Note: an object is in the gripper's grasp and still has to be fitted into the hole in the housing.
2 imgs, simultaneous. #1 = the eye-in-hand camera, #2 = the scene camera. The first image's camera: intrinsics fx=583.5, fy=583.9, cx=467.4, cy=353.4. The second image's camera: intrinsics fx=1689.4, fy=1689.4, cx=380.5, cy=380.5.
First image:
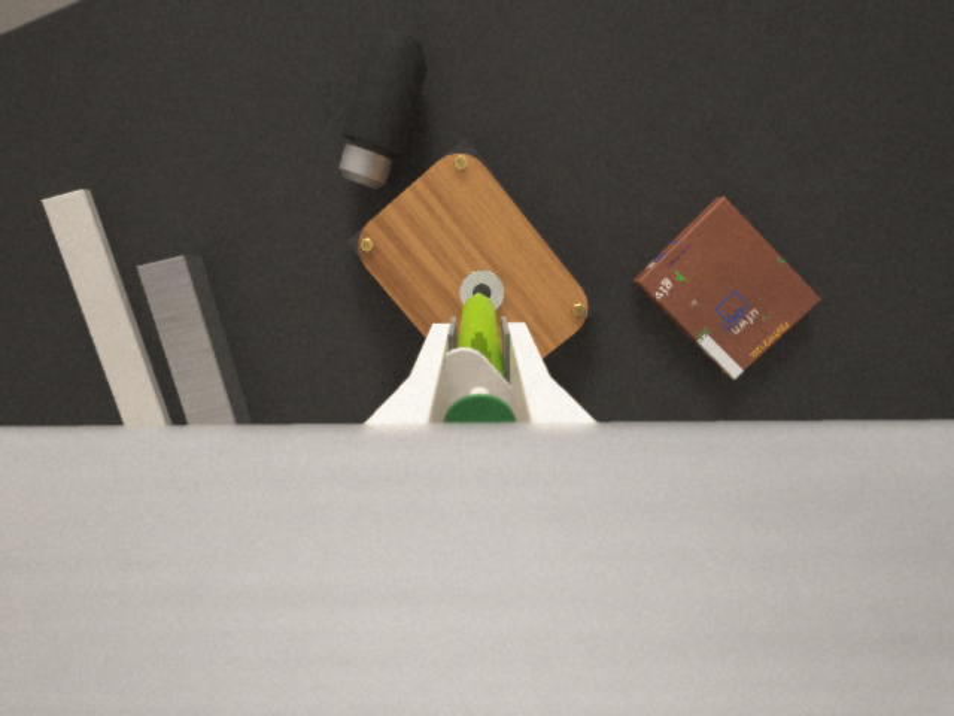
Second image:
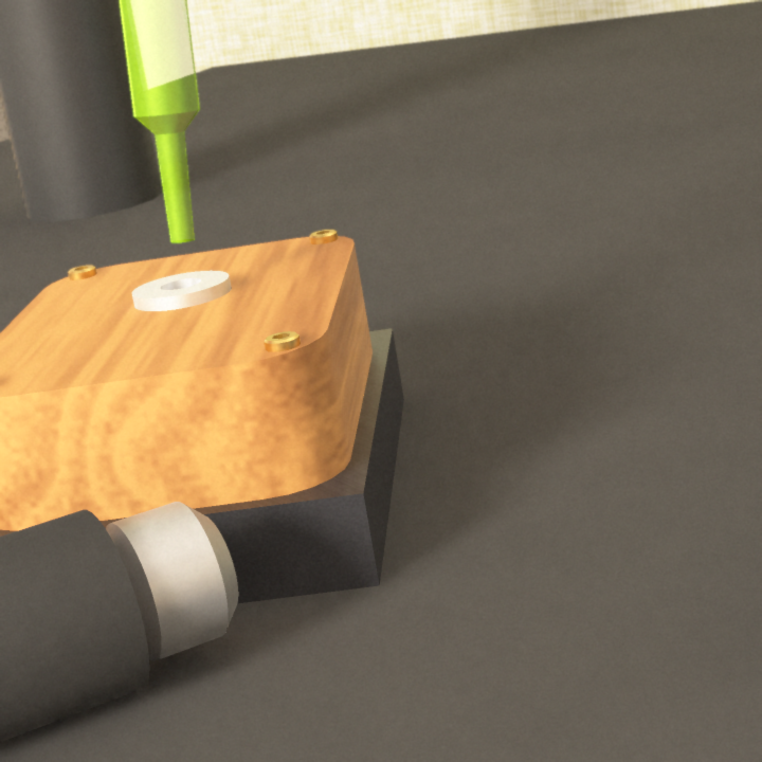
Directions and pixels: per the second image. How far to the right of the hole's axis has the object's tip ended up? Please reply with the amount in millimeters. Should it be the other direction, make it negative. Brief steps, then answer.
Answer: Tip at [182, 241], hole at [180, 284]
Gap along the axis ≈ 6.6 mm
Pushed straight in, it lands at [191, 282]
Its miss has a component of 10.8 px to the right
Scale that way ≈ 6.52 px/mm
Offset = 10.8 / 6.52 = 1.7 mm
=> 1.7

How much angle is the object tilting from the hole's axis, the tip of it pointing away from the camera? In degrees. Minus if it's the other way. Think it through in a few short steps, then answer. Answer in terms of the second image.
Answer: If it were straight, the object would be seen about 79° from end-on
It's seen about 83° from end-on
Its rear end leans 83 - 79 = 4° further from the camera, so its tip points nearer to the camera
=> -4

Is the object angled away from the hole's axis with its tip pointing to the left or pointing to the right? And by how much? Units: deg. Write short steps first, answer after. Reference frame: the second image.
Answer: Tip at [182, 241]
30 mm back along its center line: [158, 42]
If it were straight, that would be at [143, 44]
The difference has a component of 15.1 px to the right
At about 6.76 px/mm, that's 15.1 / 6.76 = 2.2 mm
Its rear end leans asin(2.2 / 30) = 4° that way, so its tip points to the left
=> 4° left
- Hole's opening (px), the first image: [481, 292]
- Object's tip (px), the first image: [478, 298]
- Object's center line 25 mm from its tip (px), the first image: [478, 315]
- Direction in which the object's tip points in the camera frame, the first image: [0.02, -0.29, 0.96]
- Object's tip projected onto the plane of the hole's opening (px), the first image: [478, 296]

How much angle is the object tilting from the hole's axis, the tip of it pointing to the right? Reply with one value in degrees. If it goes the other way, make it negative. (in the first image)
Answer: 0
